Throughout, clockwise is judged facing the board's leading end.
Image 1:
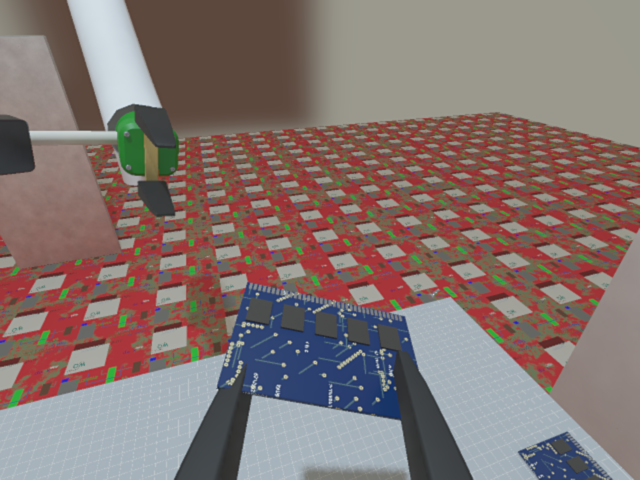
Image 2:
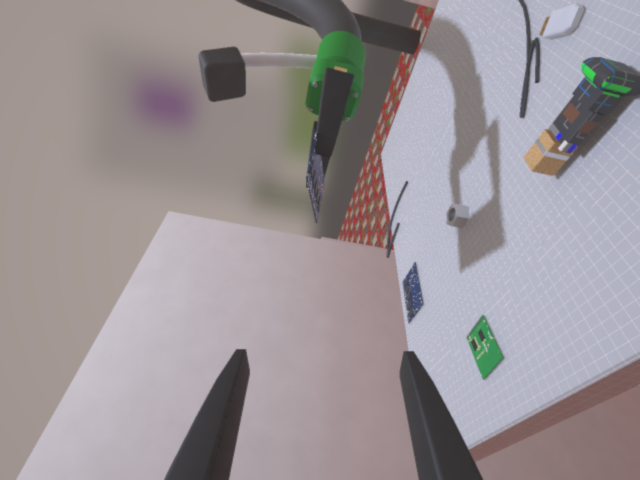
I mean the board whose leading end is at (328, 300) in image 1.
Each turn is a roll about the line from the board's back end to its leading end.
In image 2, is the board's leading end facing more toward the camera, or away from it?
Toward
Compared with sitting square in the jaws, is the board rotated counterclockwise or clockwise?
Counterclockwise
